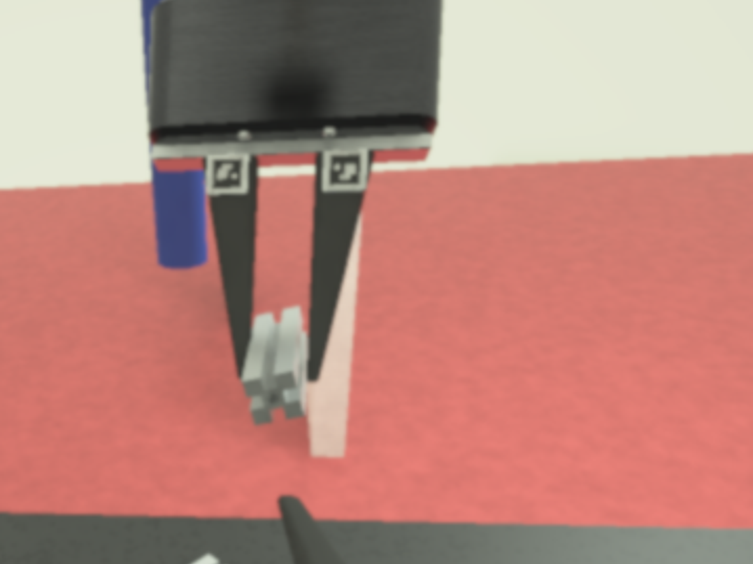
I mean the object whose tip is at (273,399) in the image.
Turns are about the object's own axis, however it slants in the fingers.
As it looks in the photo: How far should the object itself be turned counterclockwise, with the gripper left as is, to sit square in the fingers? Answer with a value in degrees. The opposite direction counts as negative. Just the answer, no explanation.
-14.4
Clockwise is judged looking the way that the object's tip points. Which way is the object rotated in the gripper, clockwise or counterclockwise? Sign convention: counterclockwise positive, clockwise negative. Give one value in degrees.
-14.4
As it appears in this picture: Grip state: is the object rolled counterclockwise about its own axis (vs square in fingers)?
Yes
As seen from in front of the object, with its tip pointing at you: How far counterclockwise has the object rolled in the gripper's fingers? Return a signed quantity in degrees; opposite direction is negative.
14.4
